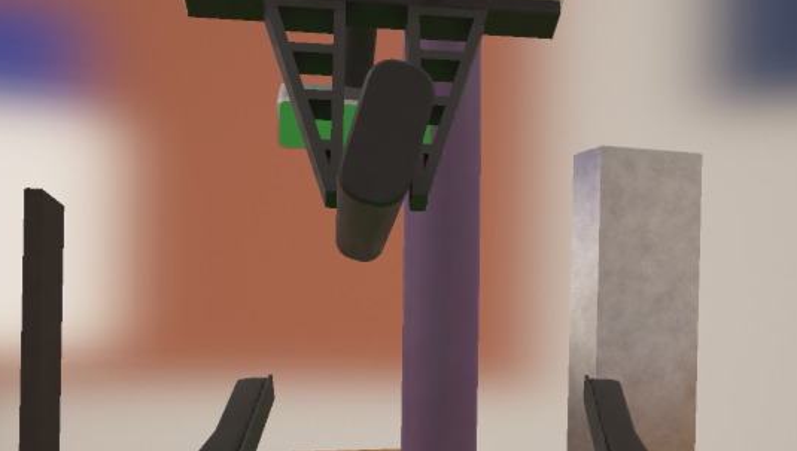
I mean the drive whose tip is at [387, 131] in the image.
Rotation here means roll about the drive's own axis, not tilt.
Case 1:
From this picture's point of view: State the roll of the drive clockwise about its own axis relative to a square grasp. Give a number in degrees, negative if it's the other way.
15
